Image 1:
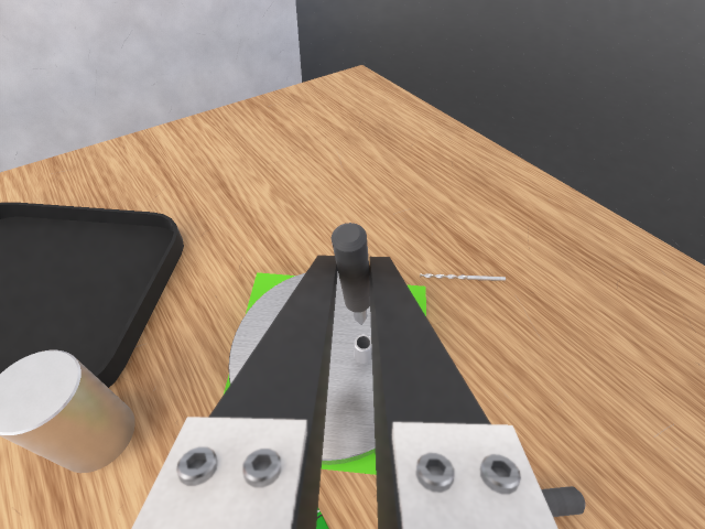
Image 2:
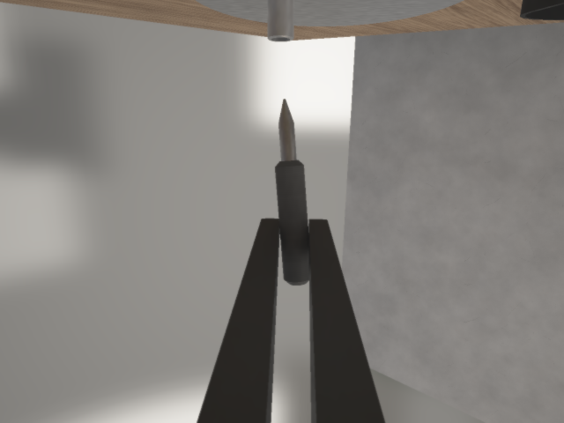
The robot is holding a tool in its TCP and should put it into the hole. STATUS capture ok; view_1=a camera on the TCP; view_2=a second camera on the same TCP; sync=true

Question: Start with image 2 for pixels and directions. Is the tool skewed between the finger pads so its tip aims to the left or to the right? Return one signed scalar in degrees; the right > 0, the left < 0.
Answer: -5
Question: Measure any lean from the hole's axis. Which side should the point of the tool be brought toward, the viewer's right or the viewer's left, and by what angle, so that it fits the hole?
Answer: The viewer's right, 5°
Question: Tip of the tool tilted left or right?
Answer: Left
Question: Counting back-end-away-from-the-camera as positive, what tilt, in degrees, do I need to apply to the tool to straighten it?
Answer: 3 degrees
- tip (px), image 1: [361, 324]
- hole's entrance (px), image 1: [363, 342]
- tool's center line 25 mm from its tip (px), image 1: [358, 299]
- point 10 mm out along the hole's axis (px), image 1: [364, 334]
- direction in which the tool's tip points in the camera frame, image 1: [0.08, 0.52, 0.85]
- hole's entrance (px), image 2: [280, 39]
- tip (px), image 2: [284, 98]
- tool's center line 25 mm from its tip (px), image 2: [289, 166]
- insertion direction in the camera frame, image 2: [0.00, -0.98, -0.20]
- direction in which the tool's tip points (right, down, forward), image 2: [-0.08, -0.99, -0.14]
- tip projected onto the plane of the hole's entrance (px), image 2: [284, 39]
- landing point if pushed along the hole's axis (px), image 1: [360, 342]
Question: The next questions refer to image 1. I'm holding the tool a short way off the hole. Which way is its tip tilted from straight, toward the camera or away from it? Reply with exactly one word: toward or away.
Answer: away
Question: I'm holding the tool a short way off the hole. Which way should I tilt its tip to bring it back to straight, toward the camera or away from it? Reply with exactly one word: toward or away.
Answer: toward
